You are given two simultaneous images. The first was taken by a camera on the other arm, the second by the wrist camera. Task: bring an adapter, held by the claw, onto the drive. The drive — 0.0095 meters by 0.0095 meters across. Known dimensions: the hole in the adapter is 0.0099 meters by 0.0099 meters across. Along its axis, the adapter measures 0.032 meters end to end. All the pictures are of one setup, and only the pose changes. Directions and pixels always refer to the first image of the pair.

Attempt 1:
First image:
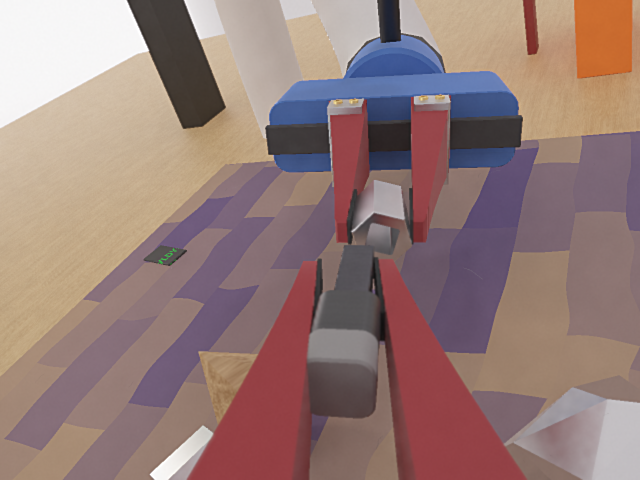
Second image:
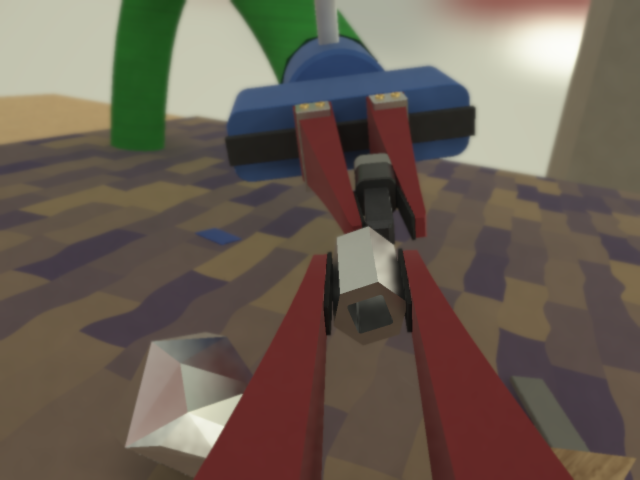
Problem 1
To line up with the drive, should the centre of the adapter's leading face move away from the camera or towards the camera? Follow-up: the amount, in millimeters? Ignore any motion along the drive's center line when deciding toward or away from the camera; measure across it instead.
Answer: 0.7 mm away
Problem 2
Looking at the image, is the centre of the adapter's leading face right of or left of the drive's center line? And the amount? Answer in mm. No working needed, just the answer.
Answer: 6.4 mm right
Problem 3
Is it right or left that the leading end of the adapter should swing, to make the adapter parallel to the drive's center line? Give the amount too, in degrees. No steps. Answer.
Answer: 2° left

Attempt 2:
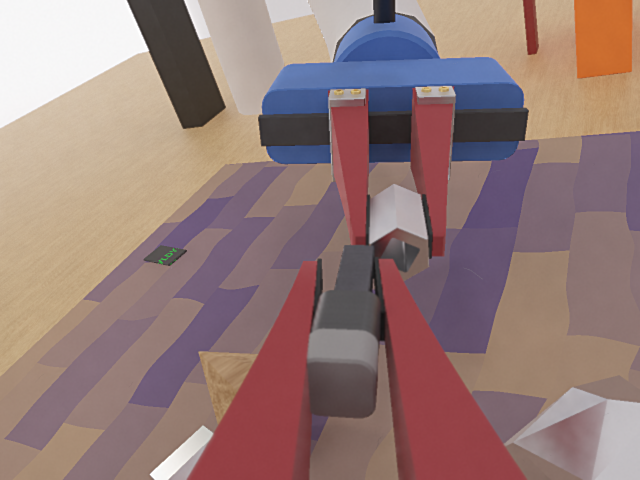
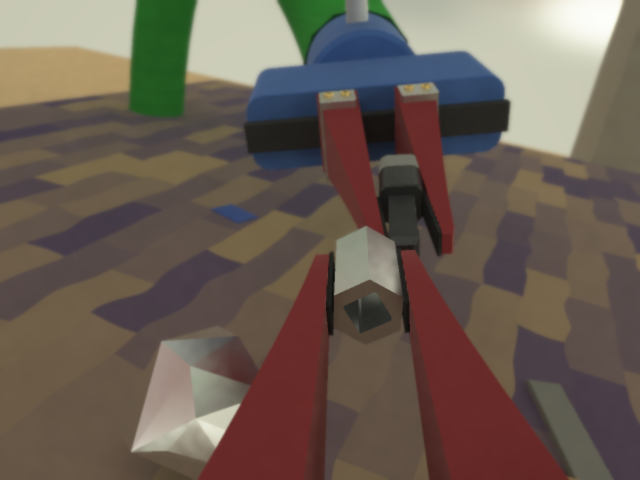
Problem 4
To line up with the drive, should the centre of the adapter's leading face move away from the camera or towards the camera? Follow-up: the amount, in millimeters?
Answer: 1.0 mm away
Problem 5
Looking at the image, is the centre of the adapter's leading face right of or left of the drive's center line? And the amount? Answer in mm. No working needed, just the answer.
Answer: 12.3 mm right
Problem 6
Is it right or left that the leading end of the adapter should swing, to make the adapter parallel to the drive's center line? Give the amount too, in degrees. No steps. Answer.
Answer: 3° left

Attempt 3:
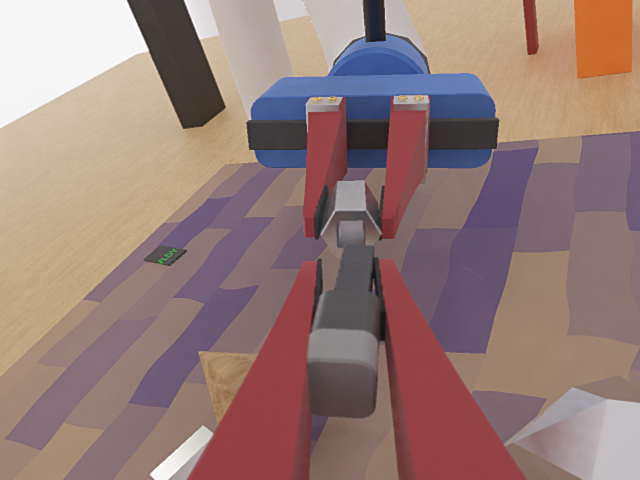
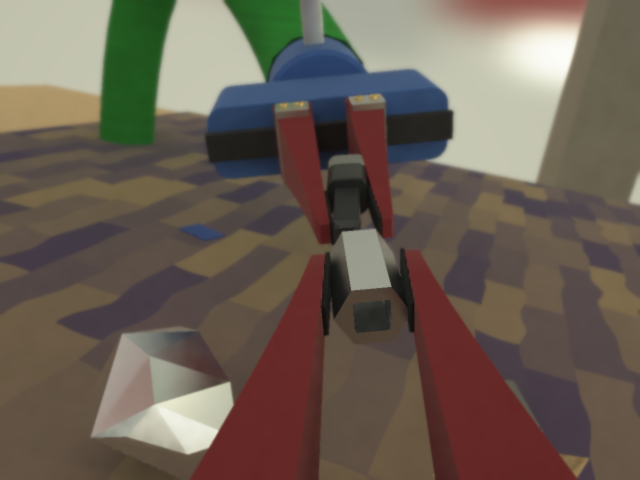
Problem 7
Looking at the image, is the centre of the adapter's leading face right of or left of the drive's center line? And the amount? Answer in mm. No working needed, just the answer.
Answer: 4.1 mm left
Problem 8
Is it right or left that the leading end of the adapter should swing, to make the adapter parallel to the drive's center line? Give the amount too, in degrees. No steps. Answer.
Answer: 4° left

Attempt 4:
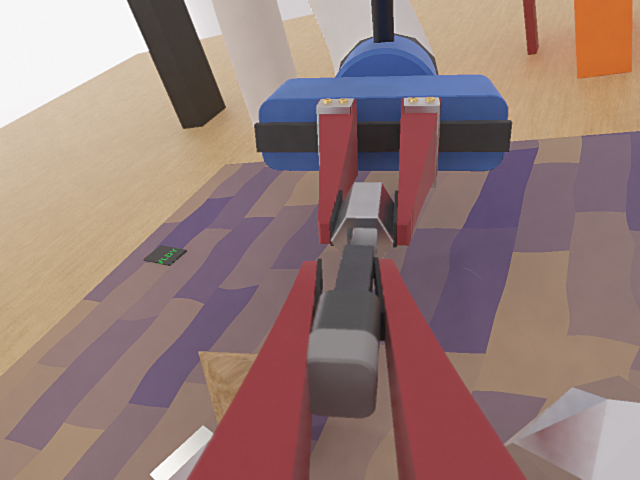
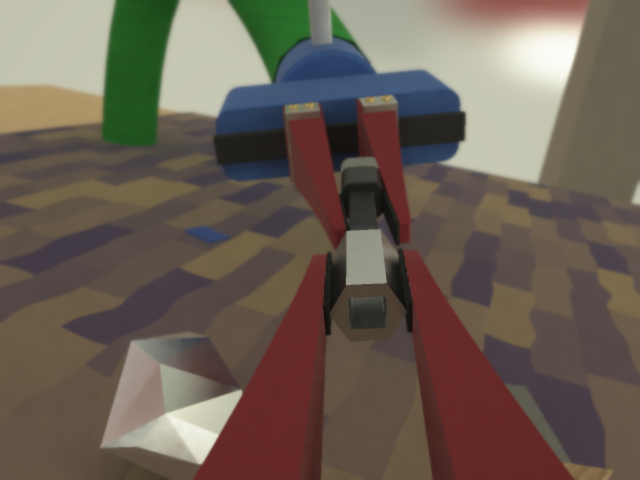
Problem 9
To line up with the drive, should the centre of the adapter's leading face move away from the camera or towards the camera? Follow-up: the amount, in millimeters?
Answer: 0.0 mm
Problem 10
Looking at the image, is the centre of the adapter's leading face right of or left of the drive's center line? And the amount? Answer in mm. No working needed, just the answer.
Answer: 0.0 mm
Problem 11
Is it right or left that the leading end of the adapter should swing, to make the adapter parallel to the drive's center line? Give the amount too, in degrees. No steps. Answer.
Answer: 0°

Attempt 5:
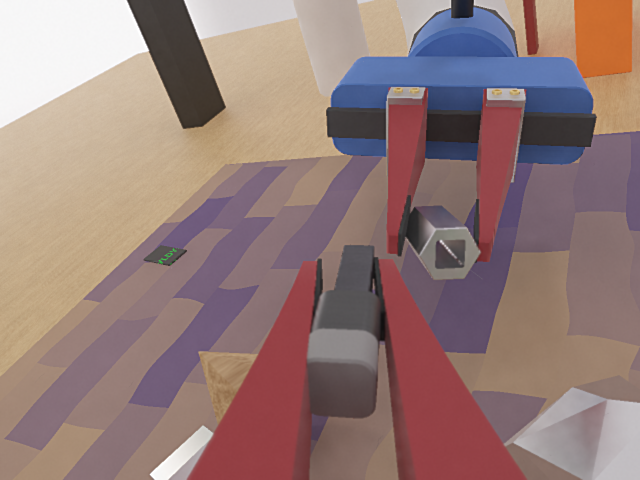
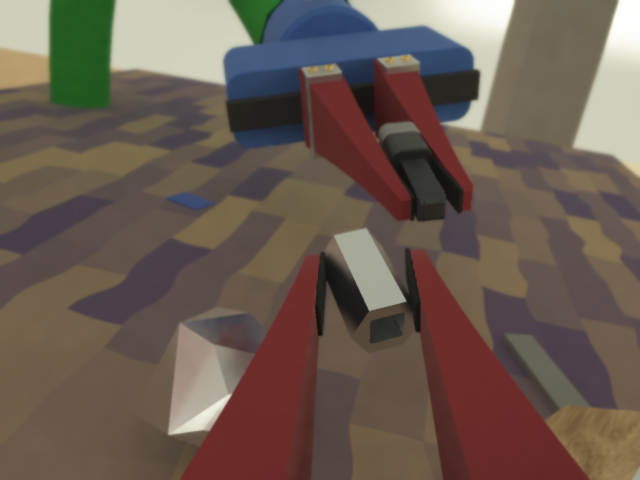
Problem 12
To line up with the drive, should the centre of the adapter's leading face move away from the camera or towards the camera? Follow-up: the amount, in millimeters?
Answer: 5.6 mm towards
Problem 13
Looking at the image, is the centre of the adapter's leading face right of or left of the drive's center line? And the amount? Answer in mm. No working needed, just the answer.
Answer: 28.8 mm right
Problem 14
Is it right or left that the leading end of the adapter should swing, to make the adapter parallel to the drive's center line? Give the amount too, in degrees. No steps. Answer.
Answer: 11° left

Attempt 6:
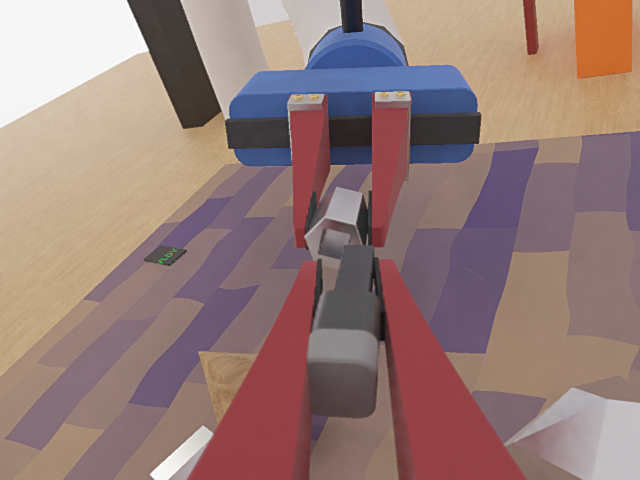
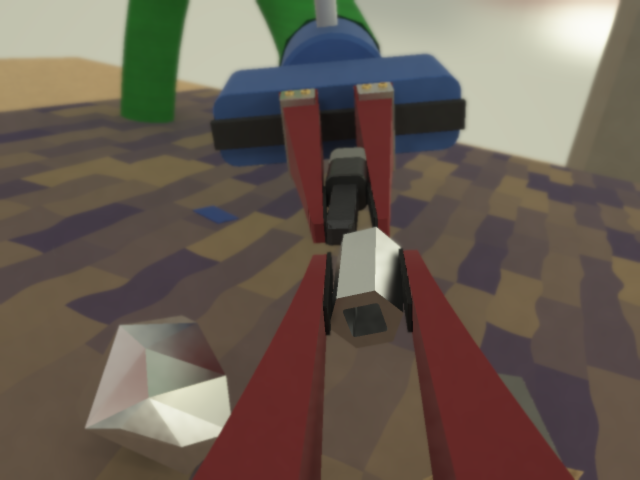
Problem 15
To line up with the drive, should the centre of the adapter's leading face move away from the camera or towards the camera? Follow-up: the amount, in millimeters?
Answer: 3.1 mm towards
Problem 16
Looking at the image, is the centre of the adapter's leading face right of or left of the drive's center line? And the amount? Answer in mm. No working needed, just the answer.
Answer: 8.7 mm left
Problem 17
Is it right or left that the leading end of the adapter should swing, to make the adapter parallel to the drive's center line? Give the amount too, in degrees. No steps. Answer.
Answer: 1° right
